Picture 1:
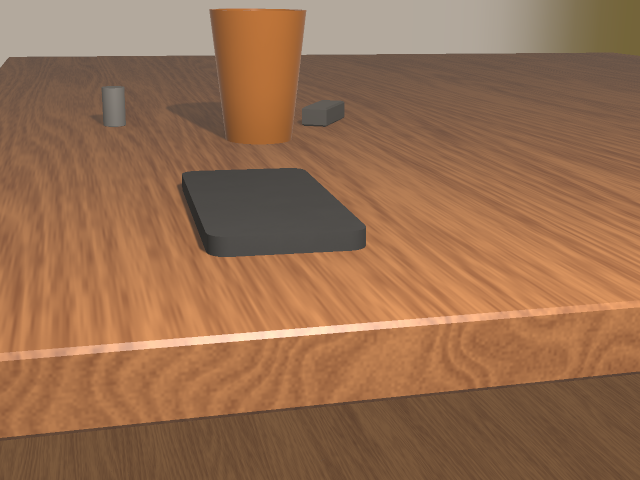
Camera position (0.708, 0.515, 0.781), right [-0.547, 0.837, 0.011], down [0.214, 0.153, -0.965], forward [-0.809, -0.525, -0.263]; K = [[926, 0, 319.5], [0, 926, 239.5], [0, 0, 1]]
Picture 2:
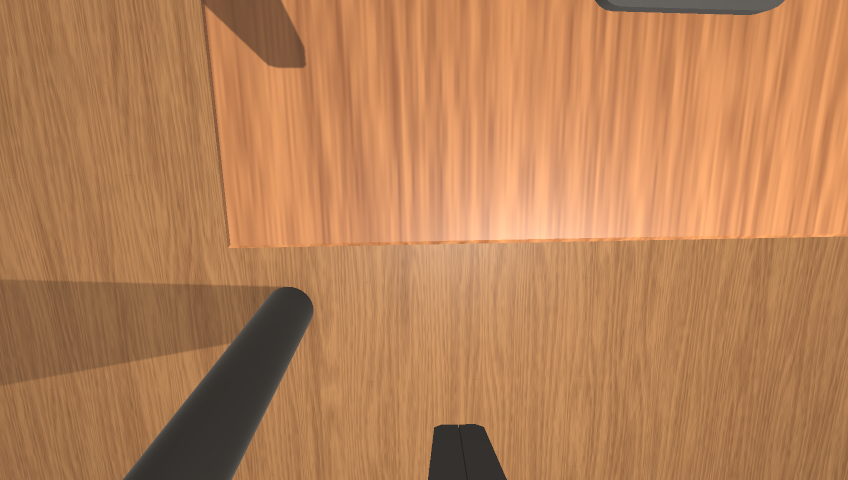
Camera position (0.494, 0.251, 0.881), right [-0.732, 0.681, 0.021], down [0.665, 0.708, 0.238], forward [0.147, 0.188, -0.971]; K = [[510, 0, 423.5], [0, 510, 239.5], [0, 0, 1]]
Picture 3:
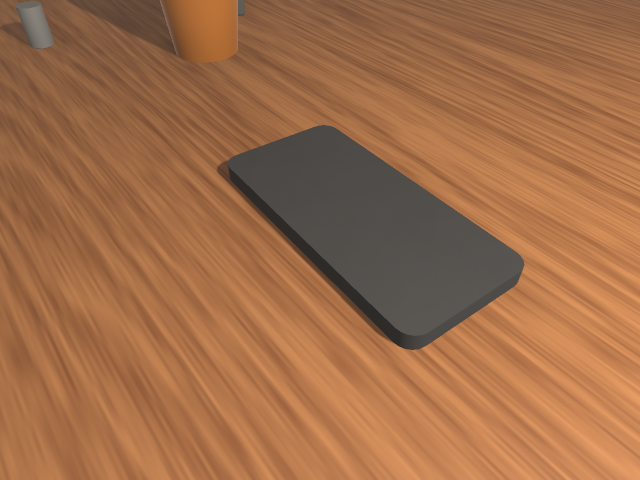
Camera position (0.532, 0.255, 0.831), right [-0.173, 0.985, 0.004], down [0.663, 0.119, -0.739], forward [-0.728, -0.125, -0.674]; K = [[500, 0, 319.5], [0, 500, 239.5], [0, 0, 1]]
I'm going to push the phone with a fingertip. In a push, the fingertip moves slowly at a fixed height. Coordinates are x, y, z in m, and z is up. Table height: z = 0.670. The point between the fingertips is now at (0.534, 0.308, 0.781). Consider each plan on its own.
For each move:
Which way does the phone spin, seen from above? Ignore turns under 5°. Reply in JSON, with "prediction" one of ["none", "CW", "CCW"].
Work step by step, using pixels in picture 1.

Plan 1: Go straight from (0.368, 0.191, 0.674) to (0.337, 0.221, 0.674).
Center of mass: (263, 205)
Path: (152, 203) to (236, 199)
Looking along the push, its line passes 0.016 m left of the center of mass.
Pushing on the left turns it clockwise.
Answer: {"prediction": "CW"}

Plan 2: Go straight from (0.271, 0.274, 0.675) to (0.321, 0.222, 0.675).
Center of mass: (263, 205)
Path: (387, 190) to (256, 194)
Looking along the push, its line passes 0.026 m right of the center of mass.
Pushing on the right turns it counterclockwise.
Answer: {"prediction": "CCW"}

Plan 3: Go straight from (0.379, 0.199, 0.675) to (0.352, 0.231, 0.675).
Center of mass: (263, 205)
Path: (148, 208) to (231, 206)
Looking along the push, its line passes 0.003 m right of the center of mass.
That leaves almost no lever to turn it.
Answer: {"prediction": "none"}
